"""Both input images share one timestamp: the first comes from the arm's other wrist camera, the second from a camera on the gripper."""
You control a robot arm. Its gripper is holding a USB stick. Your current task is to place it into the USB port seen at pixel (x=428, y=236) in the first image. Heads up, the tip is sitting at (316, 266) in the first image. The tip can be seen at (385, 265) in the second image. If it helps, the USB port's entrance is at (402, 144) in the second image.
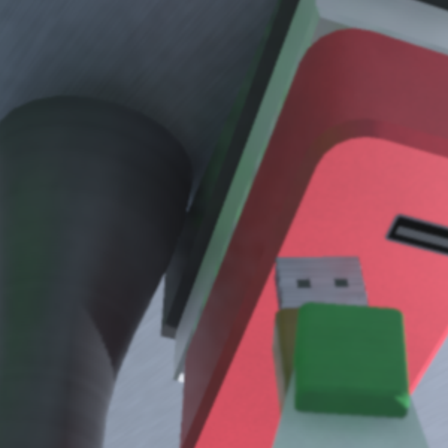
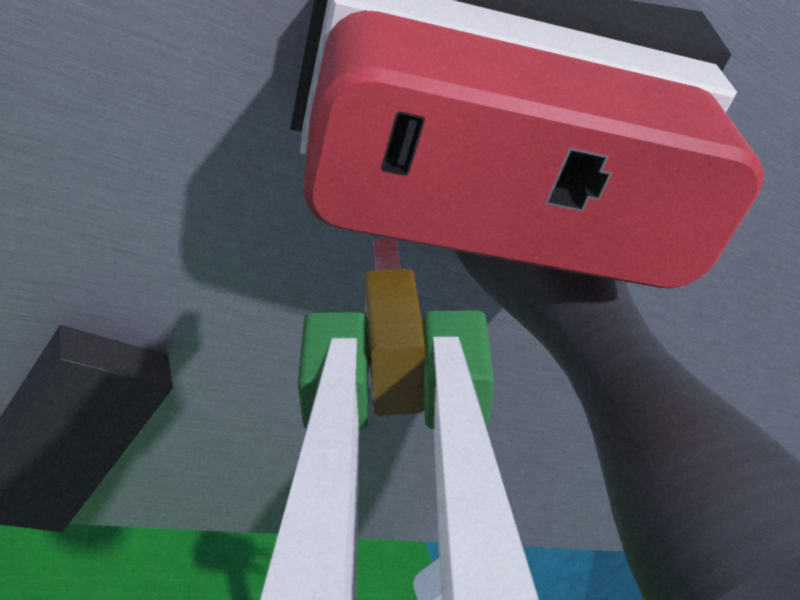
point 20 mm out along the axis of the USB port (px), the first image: (444, 324)
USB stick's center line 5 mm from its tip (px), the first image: (320, 291)
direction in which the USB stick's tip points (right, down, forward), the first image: [-0.14, -0.73, 0.67]
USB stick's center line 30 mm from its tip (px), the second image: (397, 367)
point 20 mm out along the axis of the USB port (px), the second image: (407, 204)
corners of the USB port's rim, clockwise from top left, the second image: (398, 113), (423, 118), (406, 174), (382, 169)
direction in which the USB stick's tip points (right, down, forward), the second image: [-0.08, -0.58, 0.81]
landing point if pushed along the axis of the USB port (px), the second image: (383, 225)
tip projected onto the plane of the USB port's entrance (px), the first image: (312, 210)
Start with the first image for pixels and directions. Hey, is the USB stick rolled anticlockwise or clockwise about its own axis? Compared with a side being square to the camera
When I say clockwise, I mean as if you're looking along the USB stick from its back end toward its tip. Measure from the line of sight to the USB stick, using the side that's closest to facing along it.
clockwise
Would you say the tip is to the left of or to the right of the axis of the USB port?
left
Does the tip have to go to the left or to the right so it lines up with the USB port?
right
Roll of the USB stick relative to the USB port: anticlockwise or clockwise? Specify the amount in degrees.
anticlockwise, 15 deg
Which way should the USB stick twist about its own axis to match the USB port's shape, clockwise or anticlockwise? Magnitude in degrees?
clockwise, 15 deg
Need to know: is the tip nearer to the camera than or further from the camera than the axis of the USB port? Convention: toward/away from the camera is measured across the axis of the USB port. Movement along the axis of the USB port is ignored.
nearer
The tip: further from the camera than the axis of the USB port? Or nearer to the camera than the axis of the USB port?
nearer
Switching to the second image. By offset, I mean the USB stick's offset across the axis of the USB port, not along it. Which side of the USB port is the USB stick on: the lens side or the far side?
the far side
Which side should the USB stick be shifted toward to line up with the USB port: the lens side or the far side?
the lens side
